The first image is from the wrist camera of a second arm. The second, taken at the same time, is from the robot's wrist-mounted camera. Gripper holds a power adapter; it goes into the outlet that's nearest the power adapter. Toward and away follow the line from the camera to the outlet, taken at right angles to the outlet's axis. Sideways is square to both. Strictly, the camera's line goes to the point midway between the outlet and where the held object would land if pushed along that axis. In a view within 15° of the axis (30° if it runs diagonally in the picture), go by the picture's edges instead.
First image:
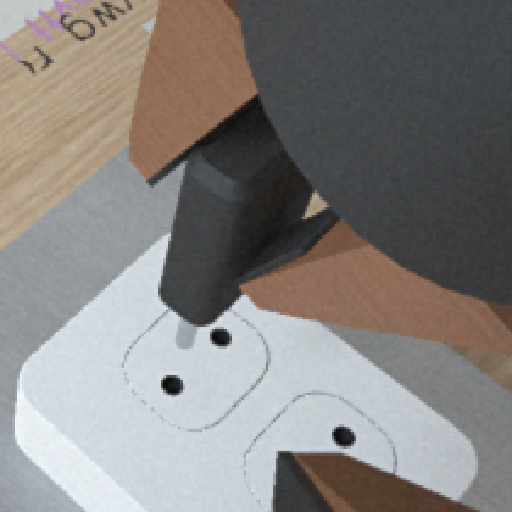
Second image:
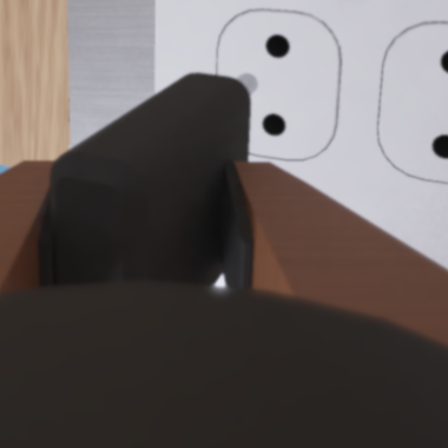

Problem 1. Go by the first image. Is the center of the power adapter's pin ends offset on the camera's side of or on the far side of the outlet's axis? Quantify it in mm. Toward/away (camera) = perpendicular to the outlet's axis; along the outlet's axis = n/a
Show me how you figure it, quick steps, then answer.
The first image: leading end at (210, 316), outlet at (196, 361)
The second image: leading end at (246, 128), outlet at (275, 86)
Let g be the gap along the axis, d the offset away from the first image's camera, and s the offset to the right in the first image
s ≈ -1.3 mm
In the first image it looks 10.6 mm out along the axis: 0.48 g + 0.88 d = 10.6
In the second image it looks 10.3 mm out along the axis: 0.33 g - 0.59 d - 0.73 s = 10.3
Solving: g = 25.2 mm, d = -1.7 mm
So: 1.7 mm to the camera's side
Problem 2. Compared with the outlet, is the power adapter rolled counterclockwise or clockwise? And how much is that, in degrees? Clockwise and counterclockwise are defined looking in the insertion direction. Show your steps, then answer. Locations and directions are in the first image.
Across its leading end, its midline runs from (203, 310) to (218, 321)
Matched to the outlet, that would run from (203, 310) to (218, 321)
So it's rolled about 0°
So: 0 degrees
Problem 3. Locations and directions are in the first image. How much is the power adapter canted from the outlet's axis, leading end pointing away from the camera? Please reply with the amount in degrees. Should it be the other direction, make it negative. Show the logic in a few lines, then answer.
If it were straight, the power adapter would be seen about 31° from end-on
It's seen about 33° from end-on
Its rear end leans 33 - 31 = 2° away from the camera, so its leading end points towards the camera
So: -2
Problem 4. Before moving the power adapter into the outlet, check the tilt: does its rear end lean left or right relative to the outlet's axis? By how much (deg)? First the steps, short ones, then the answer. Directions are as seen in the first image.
Leading end at (210, 316)
50 mm back along its center line: (254, 177)
If it were straight, that would be at (268, 187)
The difference has a component of 16.7 px left
At about 5.56 px/mm, that's 16.7 / 5.56 = 3.0 mm
Its rear end leans asin(3.0 / 50) = 3° that way, so its leading end points right
So: 3 degrees left
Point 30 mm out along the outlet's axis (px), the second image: (244, 127)
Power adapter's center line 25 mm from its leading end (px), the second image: (201, 172)
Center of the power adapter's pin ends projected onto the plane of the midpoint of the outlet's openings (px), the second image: (272, 93)
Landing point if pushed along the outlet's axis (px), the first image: (189, 364)
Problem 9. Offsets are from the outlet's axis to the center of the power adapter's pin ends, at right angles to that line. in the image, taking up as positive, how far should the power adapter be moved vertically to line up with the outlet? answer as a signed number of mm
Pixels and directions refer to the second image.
+1.9 mm
